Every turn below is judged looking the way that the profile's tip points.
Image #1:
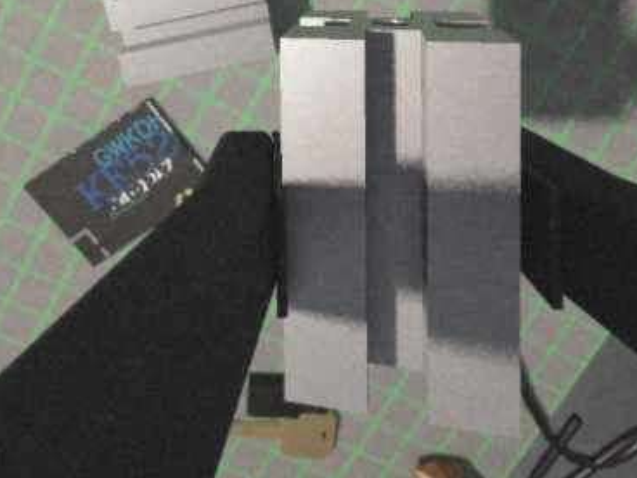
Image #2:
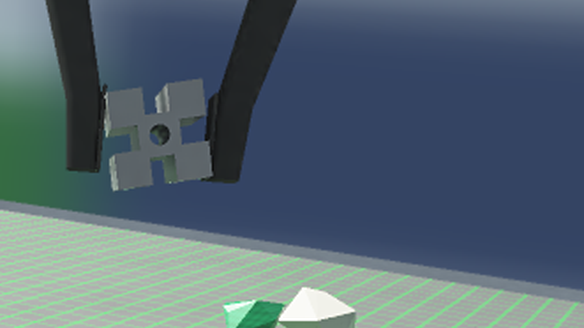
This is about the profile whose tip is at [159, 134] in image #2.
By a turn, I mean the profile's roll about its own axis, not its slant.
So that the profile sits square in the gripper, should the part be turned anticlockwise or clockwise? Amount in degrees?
12 degrees anticlockwise
